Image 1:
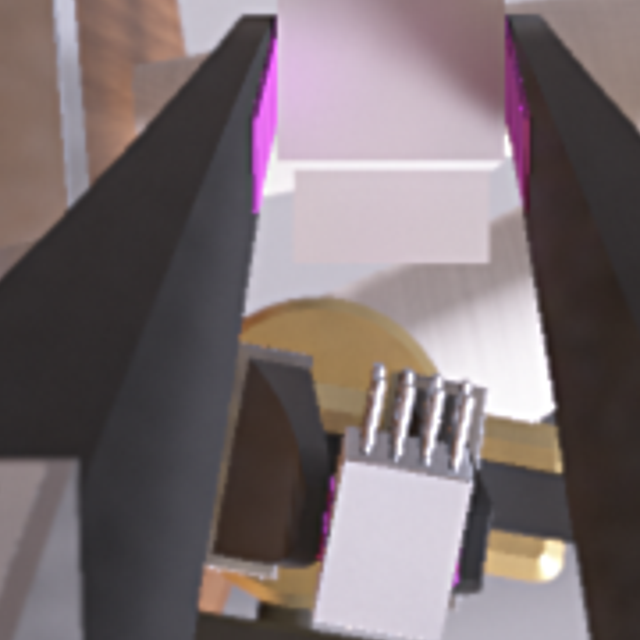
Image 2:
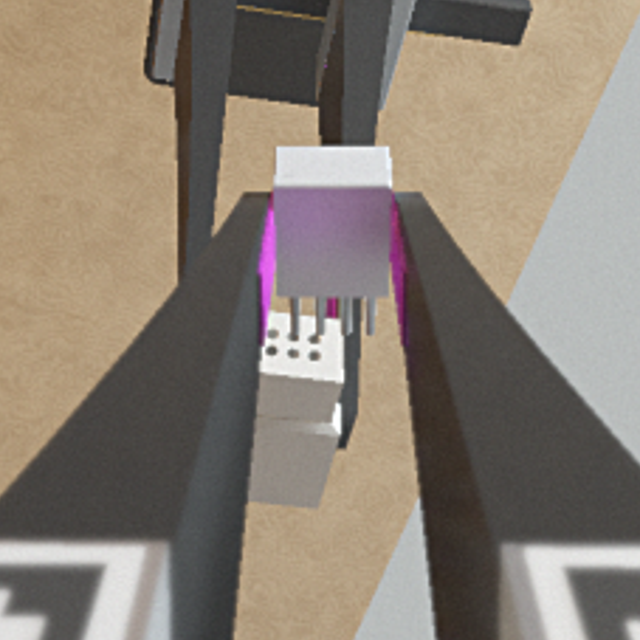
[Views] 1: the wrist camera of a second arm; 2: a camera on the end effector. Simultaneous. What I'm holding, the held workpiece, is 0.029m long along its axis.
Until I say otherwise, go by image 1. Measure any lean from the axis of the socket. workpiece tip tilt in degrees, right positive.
11

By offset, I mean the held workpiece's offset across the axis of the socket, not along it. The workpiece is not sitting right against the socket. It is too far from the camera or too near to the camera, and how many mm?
Too far from the camera, by 15.7 mm.

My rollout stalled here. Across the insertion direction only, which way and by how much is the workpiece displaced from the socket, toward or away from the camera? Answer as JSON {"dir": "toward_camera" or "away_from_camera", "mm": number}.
{"dir": "away_from_camera", "mm": 15.7}

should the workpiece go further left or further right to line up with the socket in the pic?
further left

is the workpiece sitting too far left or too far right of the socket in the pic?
too far right

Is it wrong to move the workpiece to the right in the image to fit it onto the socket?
Yes
